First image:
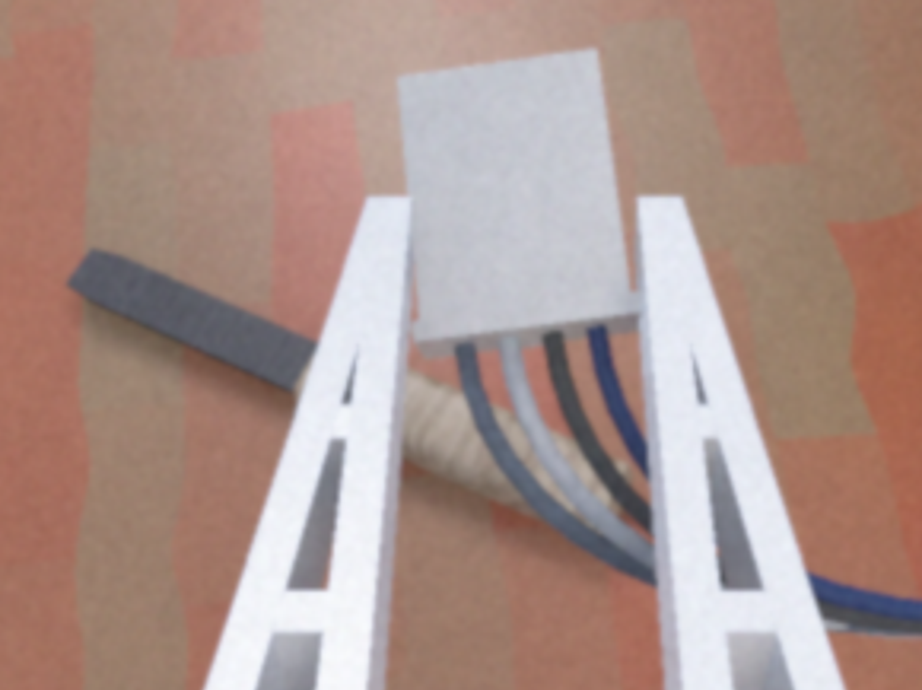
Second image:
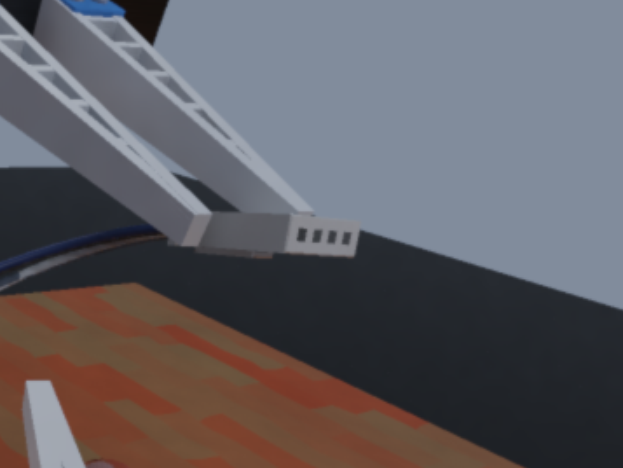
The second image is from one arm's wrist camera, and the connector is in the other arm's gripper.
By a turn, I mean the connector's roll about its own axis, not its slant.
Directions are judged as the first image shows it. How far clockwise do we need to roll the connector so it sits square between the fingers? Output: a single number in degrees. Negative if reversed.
5
